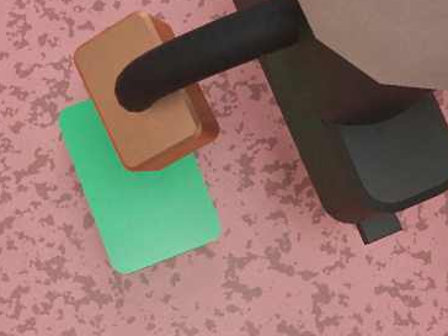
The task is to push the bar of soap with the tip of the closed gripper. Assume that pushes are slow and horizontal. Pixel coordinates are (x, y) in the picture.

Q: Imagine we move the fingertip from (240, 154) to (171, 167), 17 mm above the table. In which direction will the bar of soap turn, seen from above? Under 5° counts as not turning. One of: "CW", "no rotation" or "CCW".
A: no rotation
